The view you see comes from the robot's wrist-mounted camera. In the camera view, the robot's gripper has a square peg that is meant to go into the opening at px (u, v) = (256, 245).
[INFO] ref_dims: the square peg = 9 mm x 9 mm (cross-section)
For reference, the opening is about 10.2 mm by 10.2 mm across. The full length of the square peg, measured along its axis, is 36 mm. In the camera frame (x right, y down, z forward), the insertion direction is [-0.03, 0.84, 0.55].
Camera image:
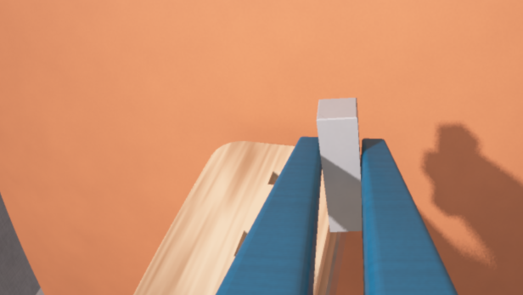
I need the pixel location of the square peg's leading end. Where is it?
(347, 220)
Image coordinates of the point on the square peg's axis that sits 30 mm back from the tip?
(339, 129)
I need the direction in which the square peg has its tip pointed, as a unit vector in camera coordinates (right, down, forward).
[0.06, 0.83, 0.55]
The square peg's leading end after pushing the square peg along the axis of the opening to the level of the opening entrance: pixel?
(346, 239)
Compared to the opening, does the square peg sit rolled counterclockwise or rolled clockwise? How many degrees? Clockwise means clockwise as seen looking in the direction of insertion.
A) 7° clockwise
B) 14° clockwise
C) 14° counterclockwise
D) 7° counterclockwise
D
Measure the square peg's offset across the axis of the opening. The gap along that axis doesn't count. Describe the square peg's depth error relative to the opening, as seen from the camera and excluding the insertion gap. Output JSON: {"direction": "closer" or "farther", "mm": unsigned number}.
{"direction": "farther", "mm": 0.6}
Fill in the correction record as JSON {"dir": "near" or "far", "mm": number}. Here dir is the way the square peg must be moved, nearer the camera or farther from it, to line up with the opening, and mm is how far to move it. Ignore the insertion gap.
{"dir": "near", "mm": 0.6}
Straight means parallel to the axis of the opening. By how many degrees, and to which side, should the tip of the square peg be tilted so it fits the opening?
5° to the left
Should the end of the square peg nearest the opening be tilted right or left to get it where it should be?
left
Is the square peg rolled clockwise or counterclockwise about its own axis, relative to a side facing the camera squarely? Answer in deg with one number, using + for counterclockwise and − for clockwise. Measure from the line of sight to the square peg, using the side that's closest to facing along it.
-4
